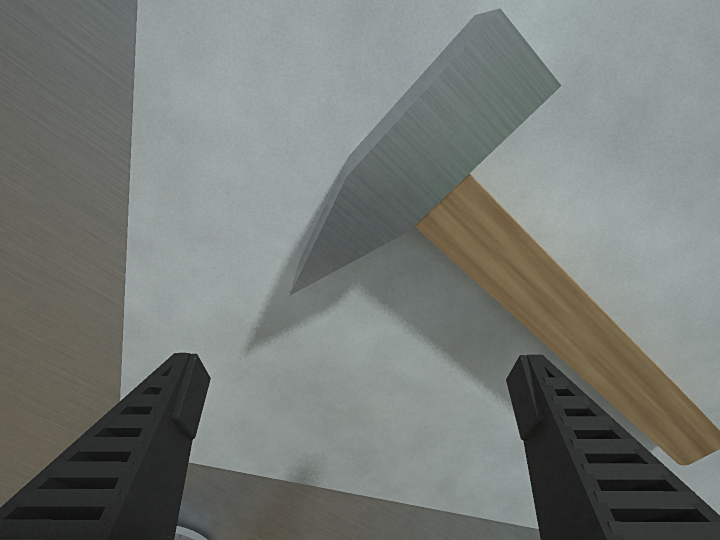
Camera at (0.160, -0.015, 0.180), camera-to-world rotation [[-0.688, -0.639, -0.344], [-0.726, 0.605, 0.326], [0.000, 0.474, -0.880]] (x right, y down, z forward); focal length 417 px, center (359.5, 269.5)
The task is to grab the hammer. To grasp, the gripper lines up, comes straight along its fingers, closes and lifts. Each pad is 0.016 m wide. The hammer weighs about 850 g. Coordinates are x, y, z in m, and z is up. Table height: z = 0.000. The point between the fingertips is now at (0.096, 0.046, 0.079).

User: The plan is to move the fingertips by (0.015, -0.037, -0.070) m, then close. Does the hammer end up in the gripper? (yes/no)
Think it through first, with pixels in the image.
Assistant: Open fingertips: (283, 186) and (512, 187)
Their height above the table: 0.009 m
Way in: a finger hits the hammer at (524, 230).
Answer: no

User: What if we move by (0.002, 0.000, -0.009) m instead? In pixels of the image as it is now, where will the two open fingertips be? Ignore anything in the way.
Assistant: (210, 344) and (500, 345)

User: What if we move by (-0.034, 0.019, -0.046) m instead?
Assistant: (274, 361) and (486, 362)

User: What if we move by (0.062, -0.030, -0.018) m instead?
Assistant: (107, 139) and (455, 141)

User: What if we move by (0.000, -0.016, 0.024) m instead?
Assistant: (212, 396) and (596, 398)

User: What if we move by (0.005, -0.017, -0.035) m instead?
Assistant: (252, 269) and (511, 270)

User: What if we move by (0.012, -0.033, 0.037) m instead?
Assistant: (198, 368) and (678, 370)

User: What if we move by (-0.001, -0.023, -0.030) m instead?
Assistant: (273, 277) and (540, 278)

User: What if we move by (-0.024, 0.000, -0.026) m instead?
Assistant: (277, 354) and (524, 355)
